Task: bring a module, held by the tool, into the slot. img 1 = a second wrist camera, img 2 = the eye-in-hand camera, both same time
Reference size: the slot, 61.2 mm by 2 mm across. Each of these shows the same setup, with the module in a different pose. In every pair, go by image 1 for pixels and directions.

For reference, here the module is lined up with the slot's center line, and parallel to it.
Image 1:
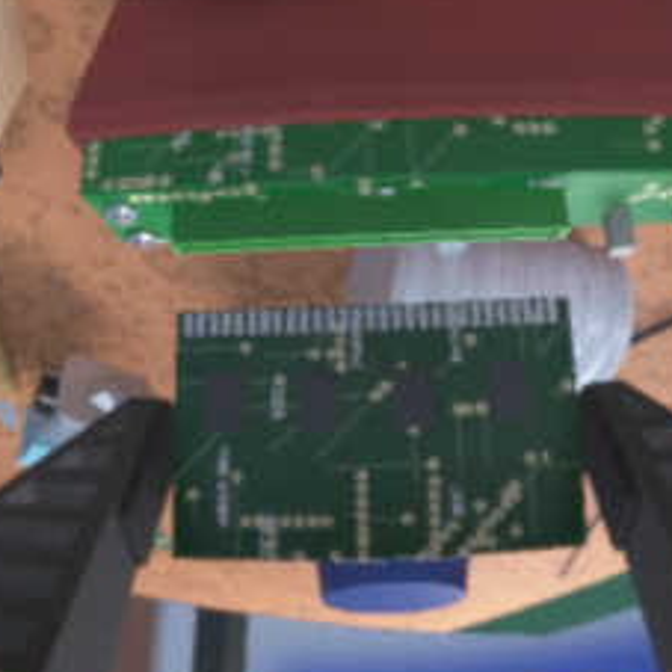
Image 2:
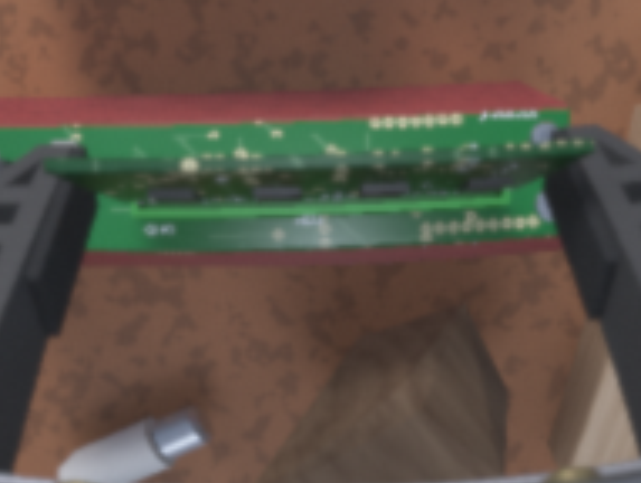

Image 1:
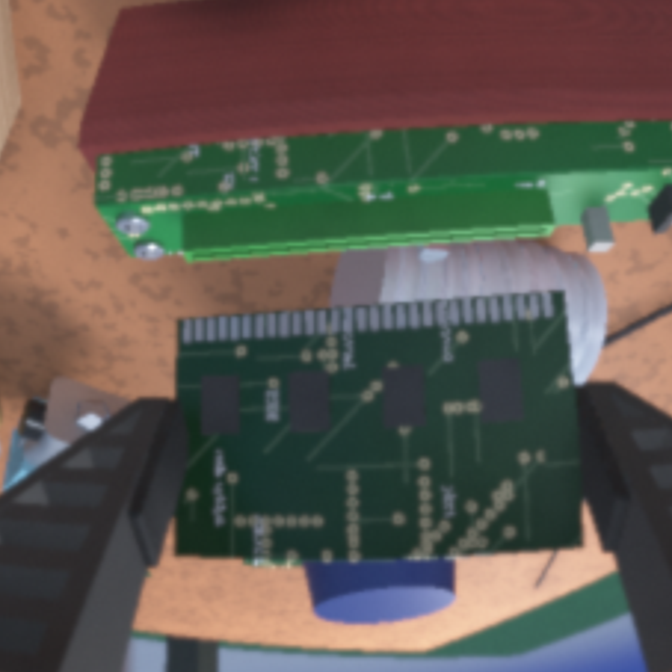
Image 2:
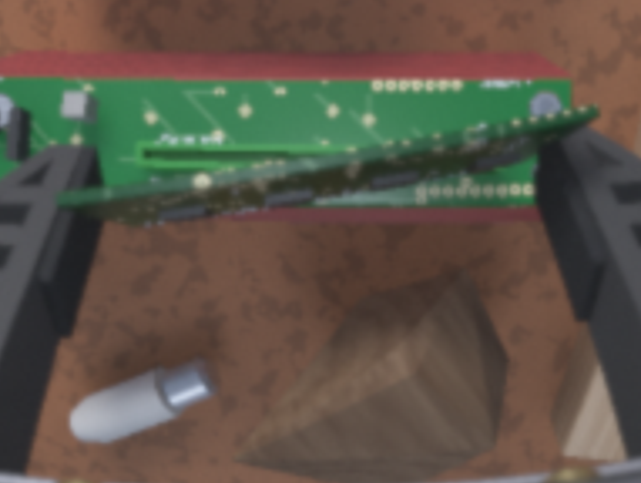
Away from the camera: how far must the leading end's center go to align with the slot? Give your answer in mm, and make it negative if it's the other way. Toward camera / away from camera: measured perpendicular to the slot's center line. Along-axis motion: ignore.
7.0
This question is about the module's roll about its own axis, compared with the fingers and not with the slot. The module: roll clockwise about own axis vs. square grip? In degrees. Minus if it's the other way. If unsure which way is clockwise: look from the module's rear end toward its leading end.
-7
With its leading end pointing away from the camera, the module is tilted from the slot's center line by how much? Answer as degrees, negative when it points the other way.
-2
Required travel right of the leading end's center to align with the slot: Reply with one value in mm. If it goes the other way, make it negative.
2.2
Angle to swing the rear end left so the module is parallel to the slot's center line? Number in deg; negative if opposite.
-3
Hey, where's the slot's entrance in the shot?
[372, 242]
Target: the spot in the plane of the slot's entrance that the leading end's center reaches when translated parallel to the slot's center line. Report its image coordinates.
[356, 226]

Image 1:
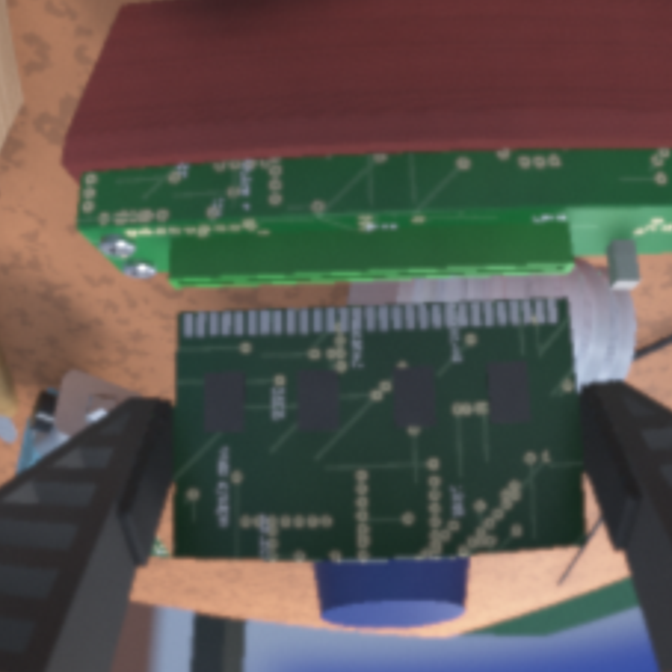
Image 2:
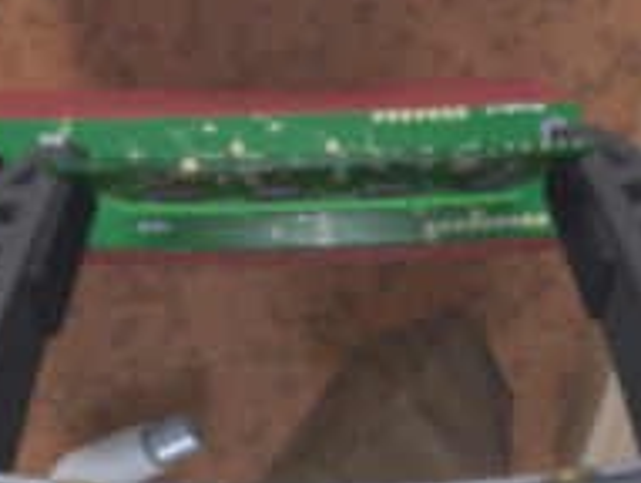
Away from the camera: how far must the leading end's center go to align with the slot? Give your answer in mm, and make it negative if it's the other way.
0.1
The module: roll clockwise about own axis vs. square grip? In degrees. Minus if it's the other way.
0
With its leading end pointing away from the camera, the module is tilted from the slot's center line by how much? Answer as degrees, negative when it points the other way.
0
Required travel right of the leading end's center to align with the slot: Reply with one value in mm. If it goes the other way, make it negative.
0.0
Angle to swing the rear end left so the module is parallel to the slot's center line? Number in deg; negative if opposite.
0
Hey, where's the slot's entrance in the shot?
[371, 276]
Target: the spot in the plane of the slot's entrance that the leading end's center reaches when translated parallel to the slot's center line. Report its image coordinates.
[371, 275]
